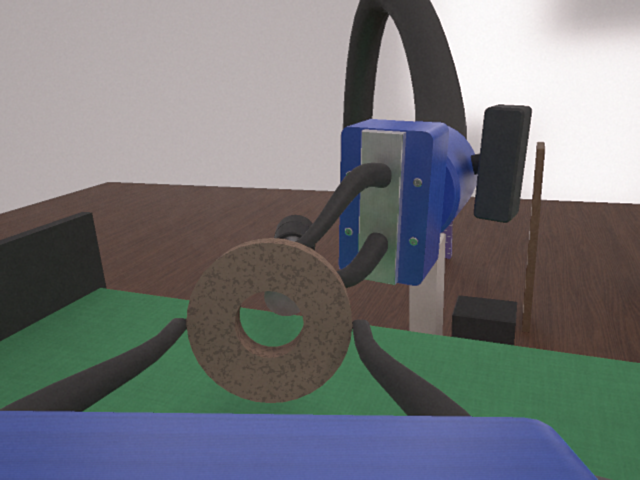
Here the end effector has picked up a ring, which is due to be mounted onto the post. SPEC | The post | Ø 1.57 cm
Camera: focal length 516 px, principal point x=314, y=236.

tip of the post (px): x=285, y=297
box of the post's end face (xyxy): [264, 277, 306, 316]
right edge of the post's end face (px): x=306, y=300
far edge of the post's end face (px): x=282, y=315
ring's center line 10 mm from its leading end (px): x=269, y=324
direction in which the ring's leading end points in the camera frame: [0.02, -0.15, 0.99]
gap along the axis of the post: 8.1 mm
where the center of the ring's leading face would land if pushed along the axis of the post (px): x=274, y=304
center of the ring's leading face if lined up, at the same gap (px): x=283, y=307
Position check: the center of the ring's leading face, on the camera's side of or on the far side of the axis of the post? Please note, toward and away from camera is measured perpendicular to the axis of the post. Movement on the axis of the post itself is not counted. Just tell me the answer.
far side
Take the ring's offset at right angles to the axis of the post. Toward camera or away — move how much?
3.9 mm toward the camera.
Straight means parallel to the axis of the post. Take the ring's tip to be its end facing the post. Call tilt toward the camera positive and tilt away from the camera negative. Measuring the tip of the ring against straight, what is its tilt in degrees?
-11°
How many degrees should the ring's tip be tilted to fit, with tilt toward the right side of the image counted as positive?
-2°
